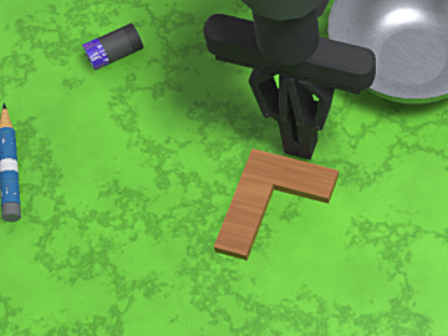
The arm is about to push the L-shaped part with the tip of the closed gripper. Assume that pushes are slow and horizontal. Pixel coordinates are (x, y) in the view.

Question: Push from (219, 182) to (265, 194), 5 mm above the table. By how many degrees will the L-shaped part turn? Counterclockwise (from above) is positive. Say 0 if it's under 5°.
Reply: 0
